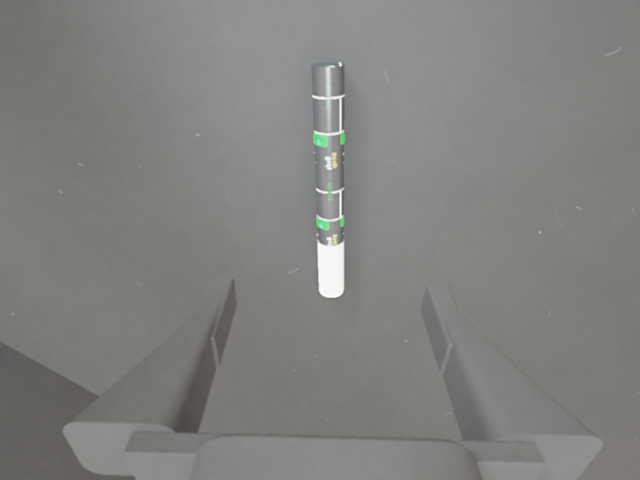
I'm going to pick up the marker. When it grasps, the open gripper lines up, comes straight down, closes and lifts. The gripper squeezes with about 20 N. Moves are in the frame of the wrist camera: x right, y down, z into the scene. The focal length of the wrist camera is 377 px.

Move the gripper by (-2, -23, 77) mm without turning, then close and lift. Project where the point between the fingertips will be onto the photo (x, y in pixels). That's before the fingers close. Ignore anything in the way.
(323, 240)

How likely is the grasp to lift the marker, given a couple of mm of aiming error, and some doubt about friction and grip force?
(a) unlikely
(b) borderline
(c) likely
c
